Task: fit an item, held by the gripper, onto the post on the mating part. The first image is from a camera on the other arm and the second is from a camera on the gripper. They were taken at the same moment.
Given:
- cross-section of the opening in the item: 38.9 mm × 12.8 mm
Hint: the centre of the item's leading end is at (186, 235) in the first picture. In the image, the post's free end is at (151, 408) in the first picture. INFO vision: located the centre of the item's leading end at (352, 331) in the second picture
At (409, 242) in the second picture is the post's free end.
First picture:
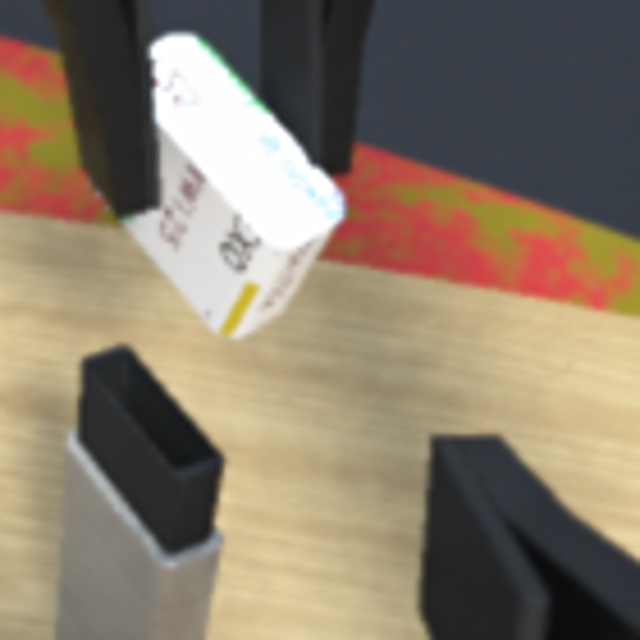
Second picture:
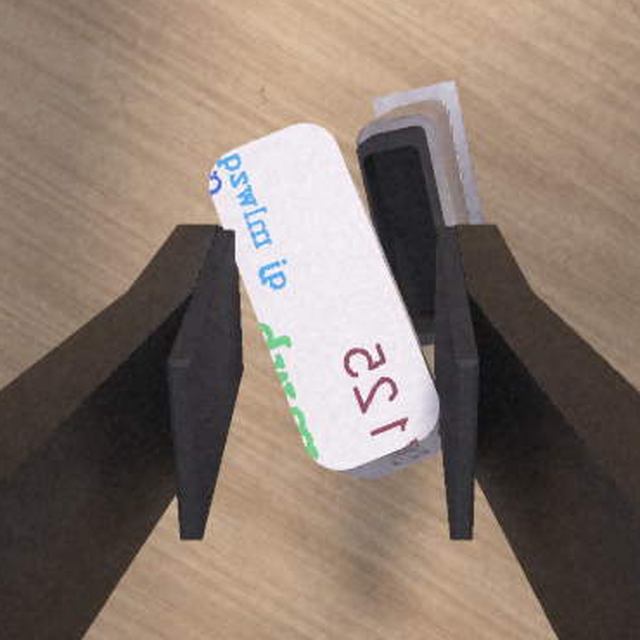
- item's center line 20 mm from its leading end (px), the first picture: (214, 174)
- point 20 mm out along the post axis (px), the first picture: (160, 329)
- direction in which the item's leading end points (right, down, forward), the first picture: [-0.21, 0.34, 0.92]
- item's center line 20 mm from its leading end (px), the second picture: (333, 307)
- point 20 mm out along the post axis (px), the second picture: (402, 261)
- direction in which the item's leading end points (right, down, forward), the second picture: [0.10, 0.16, 0.98]
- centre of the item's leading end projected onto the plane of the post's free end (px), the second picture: (371, 289)
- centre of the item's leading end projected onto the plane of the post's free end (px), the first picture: (169, 374)
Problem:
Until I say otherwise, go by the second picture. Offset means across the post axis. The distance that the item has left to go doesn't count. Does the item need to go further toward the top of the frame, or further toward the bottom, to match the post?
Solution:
Further toward the top
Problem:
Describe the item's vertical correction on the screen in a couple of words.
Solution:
Move it up
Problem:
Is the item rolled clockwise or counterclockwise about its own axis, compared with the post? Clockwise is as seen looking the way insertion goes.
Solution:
counterclockwise
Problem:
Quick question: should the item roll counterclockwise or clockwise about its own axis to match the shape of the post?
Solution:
clockwise
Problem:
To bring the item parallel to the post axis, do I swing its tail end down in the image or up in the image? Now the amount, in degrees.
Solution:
21° down
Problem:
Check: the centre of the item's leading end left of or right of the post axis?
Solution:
left
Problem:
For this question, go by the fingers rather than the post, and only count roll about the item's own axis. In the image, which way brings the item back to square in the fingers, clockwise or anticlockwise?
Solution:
clockwise
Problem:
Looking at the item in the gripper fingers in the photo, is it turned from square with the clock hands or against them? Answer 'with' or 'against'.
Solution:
against
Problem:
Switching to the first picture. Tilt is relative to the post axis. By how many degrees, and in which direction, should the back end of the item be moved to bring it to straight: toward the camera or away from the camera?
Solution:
19°, away from the camera
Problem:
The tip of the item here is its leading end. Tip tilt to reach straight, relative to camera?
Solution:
19° toward the camera.
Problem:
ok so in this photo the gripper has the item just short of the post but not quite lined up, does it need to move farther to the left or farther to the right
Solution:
farther to the left
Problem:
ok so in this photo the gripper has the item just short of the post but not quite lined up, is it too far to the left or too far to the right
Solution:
too far to the right
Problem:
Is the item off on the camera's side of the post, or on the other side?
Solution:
the other side
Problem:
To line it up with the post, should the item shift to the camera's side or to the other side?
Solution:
the camera's side
